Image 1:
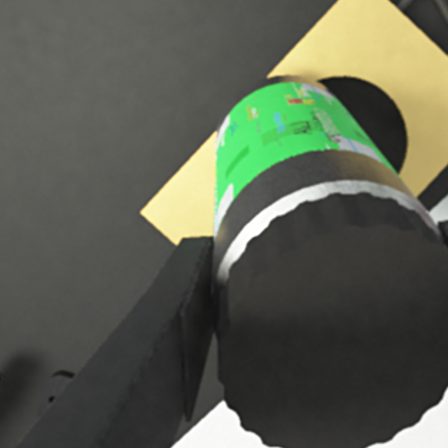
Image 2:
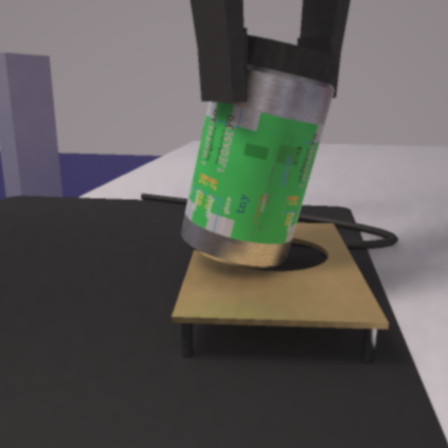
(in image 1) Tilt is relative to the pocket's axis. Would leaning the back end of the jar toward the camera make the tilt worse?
No

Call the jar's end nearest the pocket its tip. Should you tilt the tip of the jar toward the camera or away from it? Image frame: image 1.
away

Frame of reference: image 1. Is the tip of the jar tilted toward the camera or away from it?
toward

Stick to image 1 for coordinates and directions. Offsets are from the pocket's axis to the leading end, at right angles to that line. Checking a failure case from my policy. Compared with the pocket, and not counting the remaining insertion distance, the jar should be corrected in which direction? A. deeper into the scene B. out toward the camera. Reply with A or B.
A

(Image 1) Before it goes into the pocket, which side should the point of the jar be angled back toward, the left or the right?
It should be angled back toward the right.

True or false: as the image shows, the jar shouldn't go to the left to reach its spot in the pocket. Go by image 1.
True
